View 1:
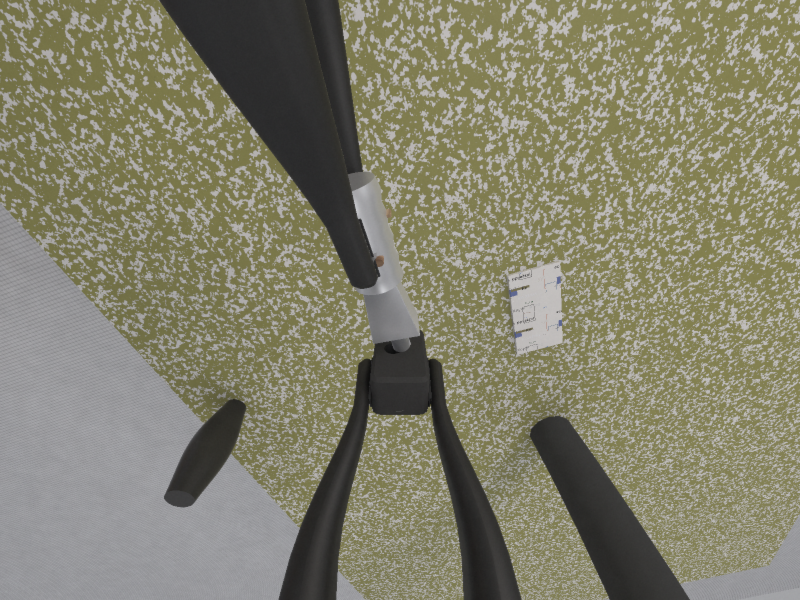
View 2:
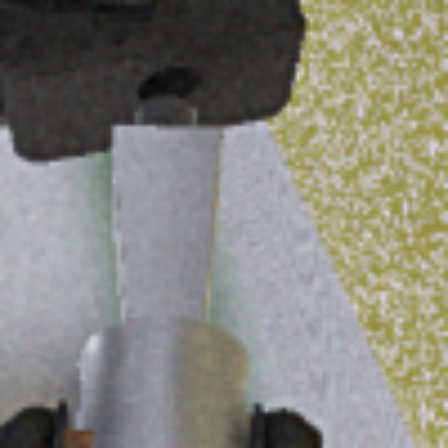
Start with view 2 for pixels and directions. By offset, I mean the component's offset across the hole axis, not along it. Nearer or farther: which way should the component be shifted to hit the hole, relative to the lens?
Nearer
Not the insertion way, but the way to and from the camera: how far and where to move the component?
3.2 mm closer to the camera
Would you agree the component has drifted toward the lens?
No
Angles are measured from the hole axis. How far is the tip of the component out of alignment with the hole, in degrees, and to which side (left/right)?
12 degrees, right
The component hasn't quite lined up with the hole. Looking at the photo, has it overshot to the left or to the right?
It has overshot to the left.
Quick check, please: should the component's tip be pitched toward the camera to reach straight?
Yes
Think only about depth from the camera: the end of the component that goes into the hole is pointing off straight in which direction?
Away from the camera
